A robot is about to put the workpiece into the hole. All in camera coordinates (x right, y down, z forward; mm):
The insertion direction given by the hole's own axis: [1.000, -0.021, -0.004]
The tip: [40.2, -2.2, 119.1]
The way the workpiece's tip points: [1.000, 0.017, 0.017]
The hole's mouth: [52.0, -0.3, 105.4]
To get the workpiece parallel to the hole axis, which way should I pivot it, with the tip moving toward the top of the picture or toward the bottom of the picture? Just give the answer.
Up

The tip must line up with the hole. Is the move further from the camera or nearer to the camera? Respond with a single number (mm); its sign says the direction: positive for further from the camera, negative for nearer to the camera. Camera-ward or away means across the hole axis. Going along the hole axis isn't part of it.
-14

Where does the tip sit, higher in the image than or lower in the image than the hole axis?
Higher

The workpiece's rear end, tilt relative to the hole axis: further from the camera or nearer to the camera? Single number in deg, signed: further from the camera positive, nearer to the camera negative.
-1
